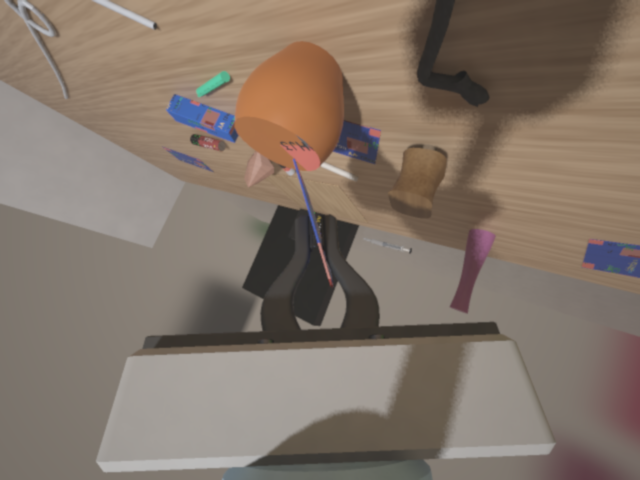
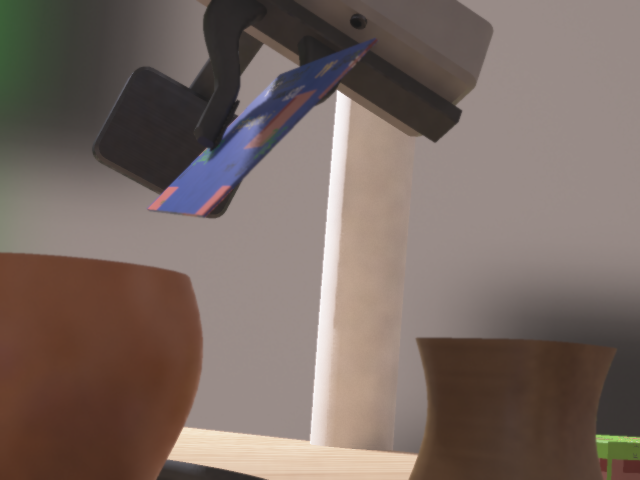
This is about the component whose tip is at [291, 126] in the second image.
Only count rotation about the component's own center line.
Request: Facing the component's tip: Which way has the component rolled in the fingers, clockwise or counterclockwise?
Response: Clockwise
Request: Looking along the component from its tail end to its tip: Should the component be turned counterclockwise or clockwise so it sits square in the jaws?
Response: Clockwise
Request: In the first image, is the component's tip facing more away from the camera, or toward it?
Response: Away
